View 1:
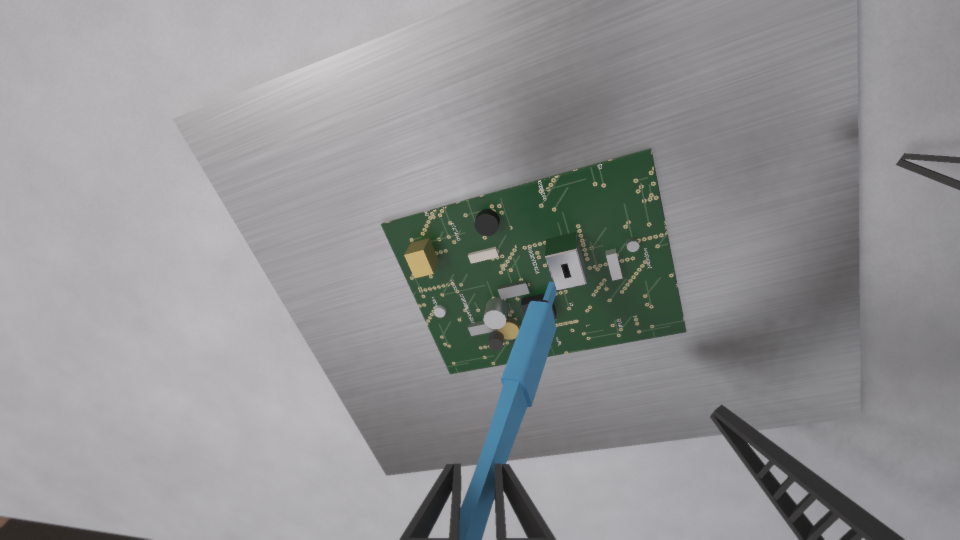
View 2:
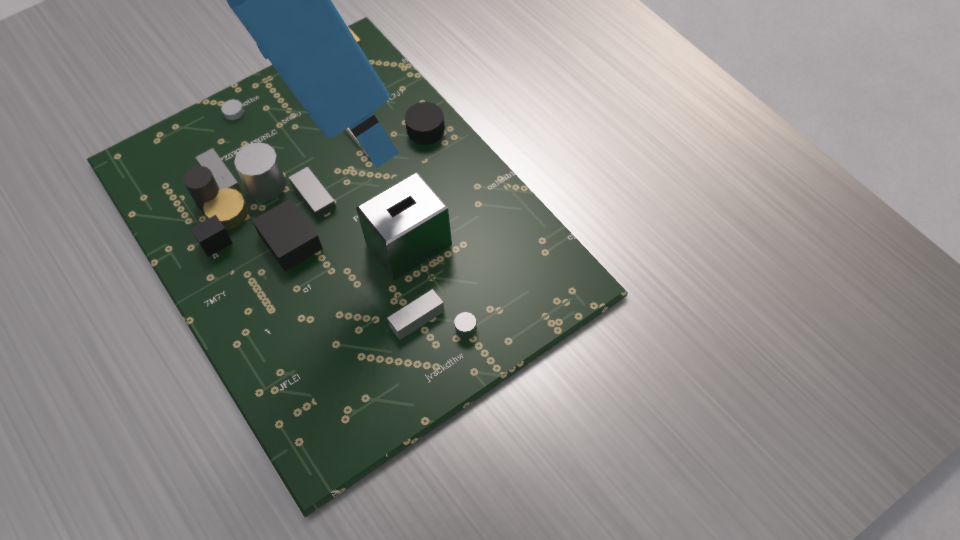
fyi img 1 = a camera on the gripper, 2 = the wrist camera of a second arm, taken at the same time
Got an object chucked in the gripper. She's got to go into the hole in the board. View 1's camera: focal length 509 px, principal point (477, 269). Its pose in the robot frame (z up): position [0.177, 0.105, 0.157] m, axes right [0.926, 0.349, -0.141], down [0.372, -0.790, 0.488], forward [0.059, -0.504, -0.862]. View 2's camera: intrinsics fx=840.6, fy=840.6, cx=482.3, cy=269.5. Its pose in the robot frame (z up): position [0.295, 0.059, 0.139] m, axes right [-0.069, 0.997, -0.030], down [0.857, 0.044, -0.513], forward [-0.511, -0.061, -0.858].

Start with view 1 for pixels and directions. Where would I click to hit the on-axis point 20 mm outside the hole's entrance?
(566, 306)
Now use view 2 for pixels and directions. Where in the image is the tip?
(386, 158)
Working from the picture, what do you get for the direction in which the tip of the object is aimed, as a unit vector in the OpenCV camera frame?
[0.37, 0.57, 0.73]
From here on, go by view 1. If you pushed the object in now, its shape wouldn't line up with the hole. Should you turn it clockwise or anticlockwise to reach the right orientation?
Turn it anticlockwise.
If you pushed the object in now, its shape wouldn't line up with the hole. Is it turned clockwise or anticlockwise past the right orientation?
It's turned clockwise past it.
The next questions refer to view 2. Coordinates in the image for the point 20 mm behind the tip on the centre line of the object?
(325, 68)
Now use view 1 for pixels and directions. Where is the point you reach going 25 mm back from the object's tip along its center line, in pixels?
(529, 355)
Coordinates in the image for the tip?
(553, 286)
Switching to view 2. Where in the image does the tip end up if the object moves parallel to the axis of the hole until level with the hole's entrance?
(393, 190)
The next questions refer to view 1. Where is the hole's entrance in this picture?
(566, 271)
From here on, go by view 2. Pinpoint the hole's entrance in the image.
(401, 206)
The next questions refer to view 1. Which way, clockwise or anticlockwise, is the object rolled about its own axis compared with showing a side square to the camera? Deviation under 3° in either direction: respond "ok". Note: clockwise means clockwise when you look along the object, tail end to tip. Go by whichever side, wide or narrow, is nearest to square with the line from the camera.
Anticlockwise
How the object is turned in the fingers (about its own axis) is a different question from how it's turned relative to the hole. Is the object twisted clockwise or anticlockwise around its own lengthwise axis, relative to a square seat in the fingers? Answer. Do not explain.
Anticlockwise
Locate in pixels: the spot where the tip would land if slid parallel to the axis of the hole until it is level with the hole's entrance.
(553, 271)
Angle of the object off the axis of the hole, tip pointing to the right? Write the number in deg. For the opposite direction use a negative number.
14
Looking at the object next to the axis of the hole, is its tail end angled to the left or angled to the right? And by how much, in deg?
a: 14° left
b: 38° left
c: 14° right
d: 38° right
a
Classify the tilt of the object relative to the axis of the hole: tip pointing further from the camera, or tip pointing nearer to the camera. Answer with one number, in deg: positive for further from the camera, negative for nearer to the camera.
-17
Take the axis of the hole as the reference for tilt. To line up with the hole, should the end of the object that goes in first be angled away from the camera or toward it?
away
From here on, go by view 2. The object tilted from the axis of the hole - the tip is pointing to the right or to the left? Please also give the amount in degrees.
Right, 18°
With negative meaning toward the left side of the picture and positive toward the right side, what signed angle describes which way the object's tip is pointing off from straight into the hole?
+18°
